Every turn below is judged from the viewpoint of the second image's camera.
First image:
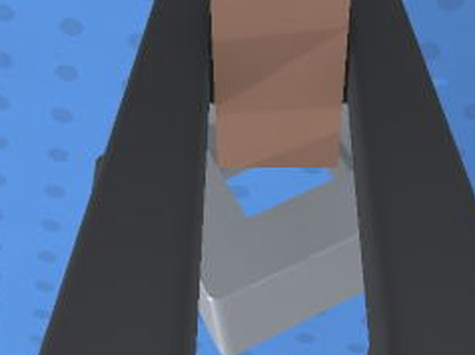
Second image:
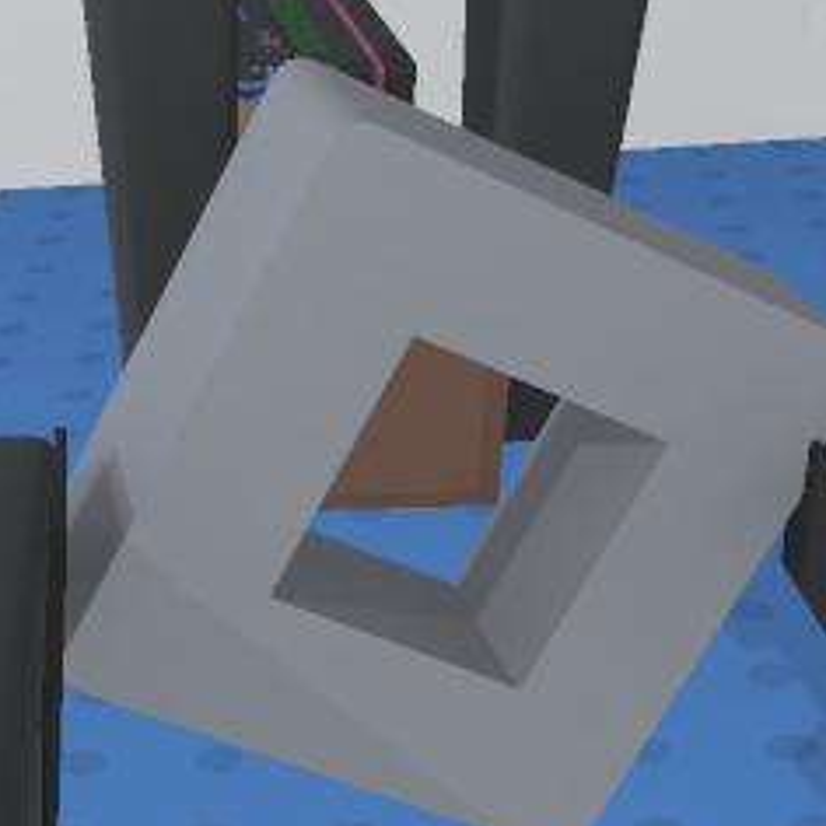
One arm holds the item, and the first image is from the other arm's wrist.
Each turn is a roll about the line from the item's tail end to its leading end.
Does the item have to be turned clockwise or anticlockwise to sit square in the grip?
anticlockwise
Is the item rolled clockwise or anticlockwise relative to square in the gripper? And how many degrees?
26° clockwise
